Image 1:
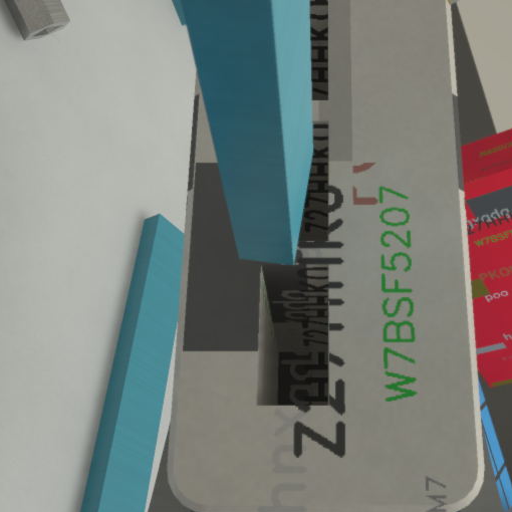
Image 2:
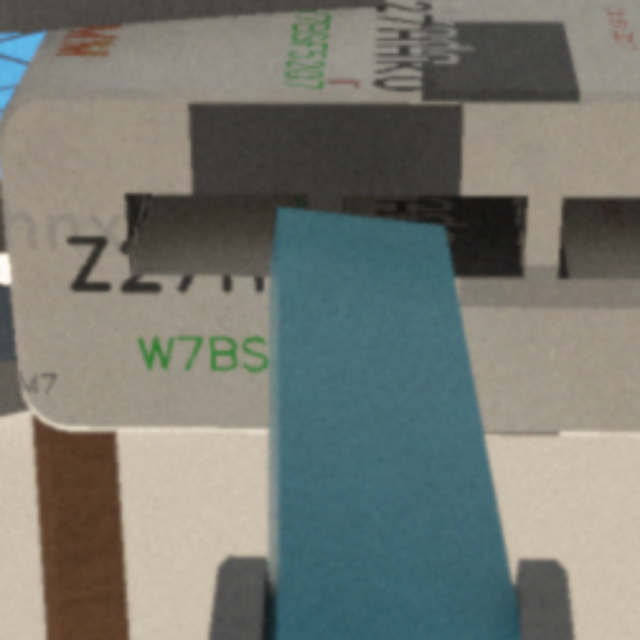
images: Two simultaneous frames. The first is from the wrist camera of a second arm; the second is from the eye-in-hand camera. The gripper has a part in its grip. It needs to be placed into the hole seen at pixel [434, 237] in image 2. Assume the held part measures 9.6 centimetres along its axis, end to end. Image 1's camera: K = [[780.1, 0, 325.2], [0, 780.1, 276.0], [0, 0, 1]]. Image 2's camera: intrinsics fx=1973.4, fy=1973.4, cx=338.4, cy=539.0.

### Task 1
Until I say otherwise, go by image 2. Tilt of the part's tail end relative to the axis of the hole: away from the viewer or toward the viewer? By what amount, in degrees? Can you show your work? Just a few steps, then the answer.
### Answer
Leading end at (356, 248)
50 mm back along its center line: (380, 519)
If it were straight, that would be at (341, 519)
The difference has a component of 0.5 px away from the viewer
At about 12.19 px/mm, that's 0.5 / 12.19 = 0.0 mm
Its tail end leans asin(0.0 / 50) = 0° that way
=> 0 degrees
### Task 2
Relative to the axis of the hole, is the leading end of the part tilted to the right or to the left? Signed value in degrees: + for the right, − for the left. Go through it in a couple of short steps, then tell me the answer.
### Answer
Leading end at (356, 248)
50 mm back along its center line: (380, 519)
If it were straight, that would be at (341, 519)
The difference has a component of 39.2 px to the right
At about 14.1 px/mm, that's 39.2 / 14.1 = 2.8 mm
Its tail end leans asin(2.8 / 50) = 3° that way, so its leading end points to the left
=> -3
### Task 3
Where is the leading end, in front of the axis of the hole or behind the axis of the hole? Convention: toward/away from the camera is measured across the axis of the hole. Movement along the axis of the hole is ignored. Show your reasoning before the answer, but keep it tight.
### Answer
Image 2: leading end at (356, 248), hole at (434, 237)
Image 1: leading end at (277, 203), hole at (296, 178)
Let g be the gap along the axis, d the offset away from image 2's camera, and s the offset to the right in image 2
s ≈ -7.3 mm
In image 2 it looks 0.7 mm out along the axis: 0.38 g + 0.93 d + 0.05 s = 0.7
In image 1 it looks -2.7 mm out along the axis: 0.48 g - 0.07 d + 0.87 s = -2.7
Solving: g = 7.3 mm, d = -1.9 mm
=> in front
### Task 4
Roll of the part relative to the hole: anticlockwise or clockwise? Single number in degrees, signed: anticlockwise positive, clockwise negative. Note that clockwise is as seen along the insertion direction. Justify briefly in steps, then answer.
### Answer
Across its leading end, its midline runs from (273, 238) to (439, 257)
Matched to the hole, that would run from (273, 249) to (440, 247)
So it's rolled about 8° clockwise
=> -8
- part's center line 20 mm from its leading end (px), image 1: (265, 96)
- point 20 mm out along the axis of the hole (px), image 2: (437, 323)
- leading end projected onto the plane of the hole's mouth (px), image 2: (358, 218)
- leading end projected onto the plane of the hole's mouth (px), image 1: (280, 230)
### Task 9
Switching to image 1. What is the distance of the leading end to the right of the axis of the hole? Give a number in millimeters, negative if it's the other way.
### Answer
-2.6
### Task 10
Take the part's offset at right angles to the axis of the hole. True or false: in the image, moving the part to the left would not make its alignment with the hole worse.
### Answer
False
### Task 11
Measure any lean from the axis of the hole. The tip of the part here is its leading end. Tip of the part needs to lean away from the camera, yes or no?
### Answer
Yes
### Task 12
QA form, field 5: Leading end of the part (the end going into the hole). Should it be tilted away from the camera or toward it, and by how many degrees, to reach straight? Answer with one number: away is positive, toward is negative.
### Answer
3°
